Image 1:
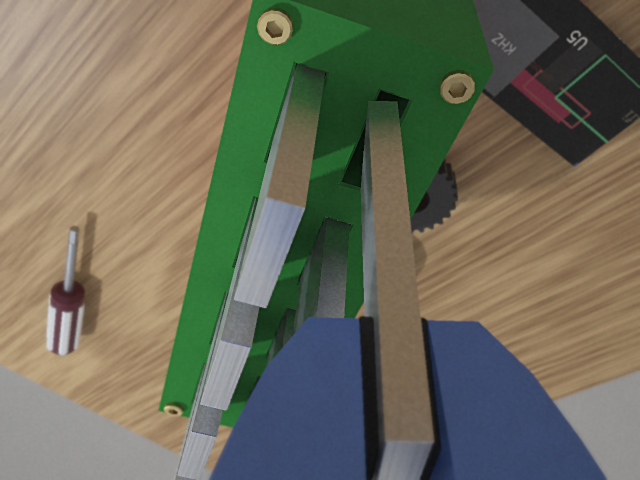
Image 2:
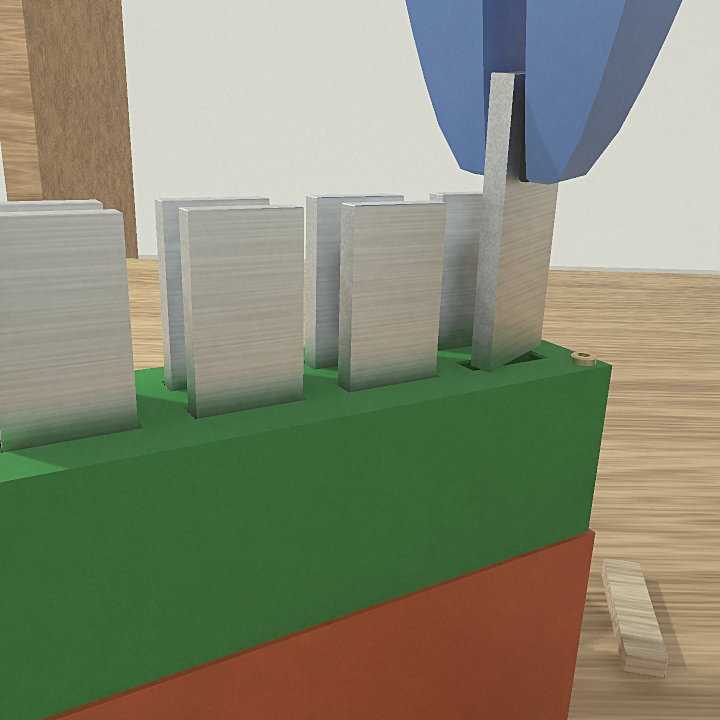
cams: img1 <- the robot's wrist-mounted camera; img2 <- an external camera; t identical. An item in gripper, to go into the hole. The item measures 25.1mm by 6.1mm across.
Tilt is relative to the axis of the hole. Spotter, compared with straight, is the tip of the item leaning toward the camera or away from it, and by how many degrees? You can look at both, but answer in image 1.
Toward the camera, 6°

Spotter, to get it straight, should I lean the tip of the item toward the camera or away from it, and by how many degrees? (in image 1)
Away from the camera, 6°

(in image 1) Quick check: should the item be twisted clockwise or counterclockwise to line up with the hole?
clockwise

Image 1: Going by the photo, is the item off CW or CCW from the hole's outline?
It's off 17° CCW.

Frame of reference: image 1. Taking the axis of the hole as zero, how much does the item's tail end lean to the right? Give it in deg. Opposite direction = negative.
3

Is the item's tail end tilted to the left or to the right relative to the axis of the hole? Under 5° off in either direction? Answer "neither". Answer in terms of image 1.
neither

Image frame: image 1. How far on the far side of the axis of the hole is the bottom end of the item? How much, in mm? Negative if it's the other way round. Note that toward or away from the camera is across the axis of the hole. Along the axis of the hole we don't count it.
-0.1

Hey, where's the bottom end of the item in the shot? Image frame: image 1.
(377, 148)

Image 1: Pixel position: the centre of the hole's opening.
(373, 144)

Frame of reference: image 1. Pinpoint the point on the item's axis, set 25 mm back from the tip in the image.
(382, 230)

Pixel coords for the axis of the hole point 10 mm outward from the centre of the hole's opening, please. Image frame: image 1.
(372, 171)

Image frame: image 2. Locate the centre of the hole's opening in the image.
(502, 360)

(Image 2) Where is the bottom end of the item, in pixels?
(506, 355)

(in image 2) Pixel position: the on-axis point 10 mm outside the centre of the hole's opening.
(506, 325)

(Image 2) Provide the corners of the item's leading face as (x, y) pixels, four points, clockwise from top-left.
(470, 366), (521, 339), (540, 345), (489, 372)

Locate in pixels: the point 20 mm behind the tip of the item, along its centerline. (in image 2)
(513, 285)

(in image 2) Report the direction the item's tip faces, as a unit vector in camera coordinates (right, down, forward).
[0.00, 0.91, 0.41]

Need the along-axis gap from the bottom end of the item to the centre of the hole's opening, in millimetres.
1.5

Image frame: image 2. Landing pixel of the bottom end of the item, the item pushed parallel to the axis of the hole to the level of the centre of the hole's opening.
(506, 360)

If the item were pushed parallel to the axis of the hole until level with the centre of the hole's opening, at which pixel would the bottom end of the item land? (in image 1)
(377, 144)
